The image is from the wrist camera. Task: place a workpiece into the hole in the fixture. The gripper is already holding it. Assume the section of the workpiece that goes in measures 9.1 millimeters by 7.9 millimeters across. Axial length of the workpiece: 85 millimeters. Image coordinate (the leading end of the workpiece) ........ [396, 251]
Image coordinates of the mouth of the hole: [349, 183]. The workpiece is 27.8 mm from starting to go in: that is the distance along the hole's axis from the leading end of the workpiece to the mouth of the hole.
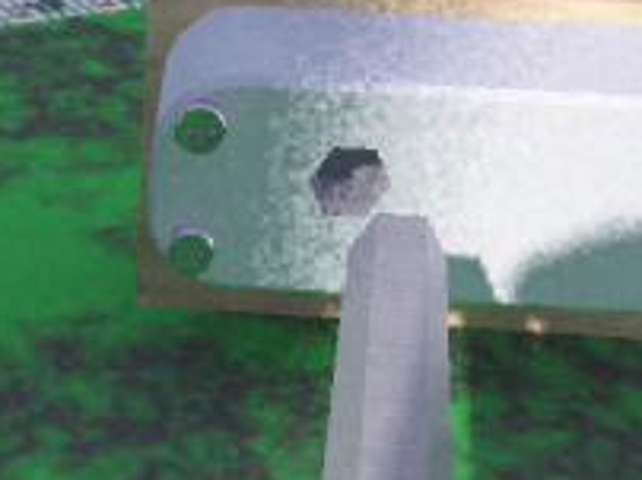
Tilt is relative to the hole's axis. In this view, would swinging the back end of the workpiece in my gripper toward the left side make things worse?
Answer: Yes
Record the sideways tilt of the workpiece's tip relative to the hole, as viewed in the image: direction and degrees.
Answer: Right, 6°
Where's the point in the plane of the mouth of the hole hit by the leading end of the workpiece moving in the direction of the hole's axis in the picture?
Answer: [374, 136]
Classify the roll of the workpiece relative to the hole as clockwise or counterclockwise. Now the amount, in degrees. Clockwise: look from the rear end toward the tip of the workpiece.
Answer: 3° counterclockwise
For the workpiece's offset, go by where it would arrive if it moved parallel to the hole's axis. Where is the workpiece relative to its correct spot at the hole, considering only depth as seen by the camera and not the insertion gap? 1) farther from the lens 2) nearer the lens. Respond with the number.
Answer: 2
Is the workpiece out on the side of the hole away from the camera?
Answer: No
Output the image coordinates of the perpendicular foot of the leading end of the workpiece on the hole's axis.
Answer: [366, 302]
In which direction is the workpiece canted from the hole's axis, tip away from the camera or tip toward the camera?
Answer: Away
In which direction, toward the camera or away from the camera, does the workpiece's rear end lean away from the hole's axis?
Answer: Toward
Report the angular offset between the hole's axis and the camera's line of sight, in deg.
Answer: 24
